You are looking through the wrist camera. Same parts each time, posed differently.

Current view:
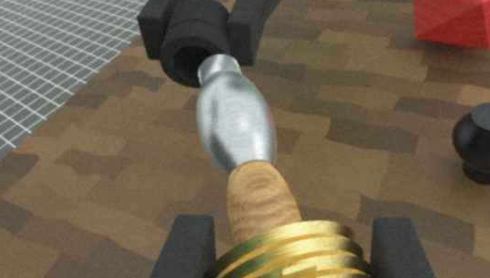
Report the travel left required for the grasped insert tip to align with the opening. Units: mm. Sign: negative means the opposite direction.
7.2
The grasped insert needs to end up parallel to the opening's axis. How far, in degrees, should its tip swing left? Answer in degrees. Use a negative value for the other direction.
-15
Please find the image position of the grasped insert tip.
[218, 70]
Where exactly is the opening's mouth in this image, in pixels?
[194, 63]
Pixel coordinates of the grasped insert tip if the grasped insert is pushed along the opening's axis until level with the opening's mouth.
[219, 63]
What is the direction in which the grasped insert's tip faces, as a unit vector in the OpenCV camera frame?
[-0.30, -0.64, 0.70]

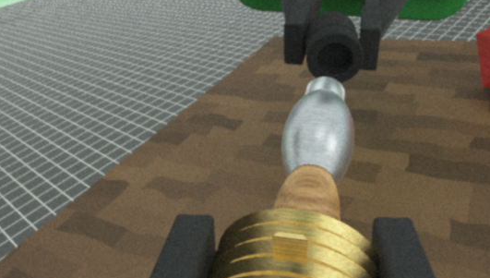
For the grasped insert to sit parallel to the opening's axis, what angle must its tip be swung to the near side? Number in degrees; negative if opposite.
-1
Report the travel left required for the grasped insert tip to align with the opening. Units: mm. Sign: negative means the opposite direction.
-4.7
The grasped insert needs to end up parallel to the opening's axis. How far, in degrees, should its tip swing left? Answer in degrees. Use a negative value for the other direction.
8
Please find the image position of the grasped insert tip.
[325, 92]
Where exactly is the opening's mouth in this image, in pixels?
[334, 59]
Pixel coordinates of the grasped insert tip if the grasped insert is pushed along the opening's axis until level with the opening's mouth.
[321, 60]
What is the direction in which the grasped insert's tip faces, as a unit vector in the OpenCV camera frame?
[0.16, -0.52, 0.84]

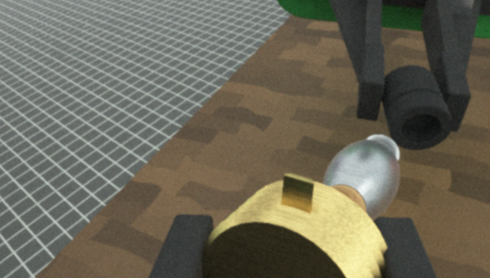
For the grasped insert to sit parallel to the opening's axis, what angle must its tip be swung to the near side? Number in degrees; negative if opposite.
32
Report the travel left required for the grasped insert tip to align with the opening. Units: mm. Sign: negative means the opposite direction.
-14.3
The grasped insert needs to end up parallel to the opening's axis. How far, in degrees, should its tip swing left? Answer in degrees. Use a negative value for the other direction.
14
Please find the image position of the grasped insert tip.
[380, 152]
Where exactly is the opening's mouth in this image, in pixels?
[421, 129]
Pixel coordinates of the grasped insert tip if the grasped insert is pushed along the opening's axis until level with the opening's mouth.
[377, 136]
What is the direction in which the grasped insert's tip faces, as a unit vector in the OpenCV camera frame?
[0.42, -0.19, 0.89]

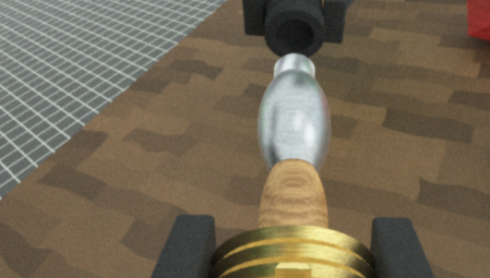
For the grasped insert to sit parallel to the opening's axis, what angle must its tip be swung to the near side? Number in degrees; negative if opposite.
0
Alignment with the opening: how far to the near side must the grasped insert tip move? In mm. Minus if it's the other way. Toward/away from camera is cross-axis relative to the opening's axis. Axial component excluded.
0.0
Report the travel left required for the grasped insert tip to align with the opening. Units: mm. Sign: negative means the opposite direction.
0.0
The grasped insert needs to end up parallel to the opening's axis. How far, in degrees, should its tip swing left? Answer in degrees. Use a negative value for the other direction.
0
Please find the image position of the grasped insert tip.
[294, 69]
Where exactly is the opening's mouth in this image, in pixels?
[294, 36]
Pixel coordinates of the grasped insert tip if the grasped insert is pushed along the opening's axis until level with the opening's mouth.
[294, 36]
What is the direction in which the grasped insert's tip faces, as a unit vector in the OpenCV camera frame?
[0.02, -0.65, 0.76]
